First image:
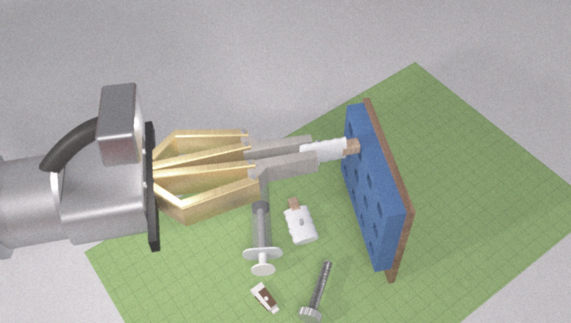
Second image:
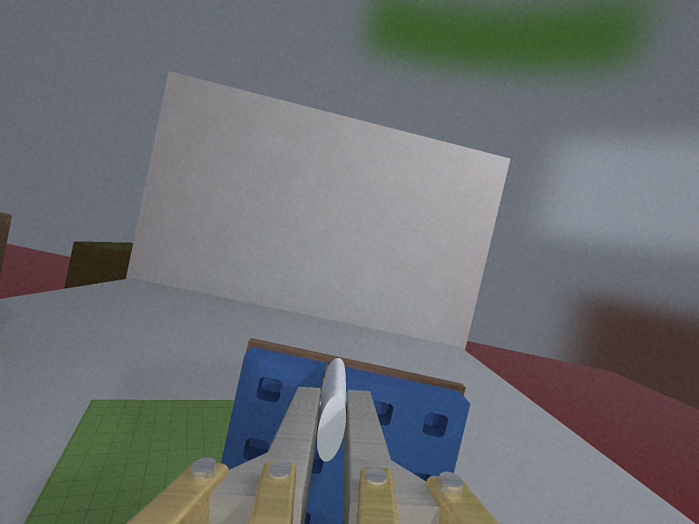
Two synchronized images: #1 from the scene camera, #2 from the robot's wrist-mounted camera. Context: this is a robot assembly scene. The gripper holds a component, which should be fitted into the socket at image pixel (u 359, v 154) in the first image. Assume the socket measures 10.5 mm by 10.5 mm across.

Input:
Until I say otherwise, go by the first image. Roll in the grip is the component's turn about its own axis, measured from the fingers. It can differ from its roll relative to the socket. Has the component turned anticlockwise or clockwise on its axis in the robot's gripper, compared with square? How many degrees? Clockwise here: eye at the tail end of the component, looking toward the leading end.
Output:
Clockwise, 7°

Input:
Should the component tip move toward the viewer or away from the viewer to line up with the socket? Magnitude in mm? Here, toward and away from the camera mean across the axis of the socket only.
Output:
Away, 11.4 mm

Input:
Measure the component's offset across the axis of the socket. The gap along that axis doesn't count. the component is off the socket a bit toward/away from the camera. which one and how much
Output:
toward, 11.4 mm

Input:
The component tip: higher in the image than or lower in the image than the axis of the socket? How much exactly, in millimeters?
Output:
Higher, 7.0 mm

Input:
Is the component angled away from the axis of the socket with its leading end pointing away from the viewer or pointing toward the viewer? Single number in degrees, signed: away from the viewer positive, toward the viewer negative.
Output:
0
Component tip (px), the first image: [358, 145]
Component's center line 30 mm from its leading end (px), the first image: [319, 152]
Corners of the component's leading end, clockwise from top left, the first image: [357, 137], [360, 145], [359, 153], [356, 144]
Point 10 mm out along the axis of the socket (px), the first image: [346, 156]
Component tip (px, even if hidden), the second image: [333, 375]
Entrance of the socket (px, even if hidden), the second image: [325, 401]
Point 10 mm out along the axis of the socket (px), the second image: [323, 412]
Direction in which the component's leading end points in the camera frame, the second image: [-0.03, -0.04, 1.00]
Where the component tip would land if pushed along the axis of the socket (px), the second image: [333, 373]
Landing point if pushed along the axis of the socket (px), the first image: [361, 144]
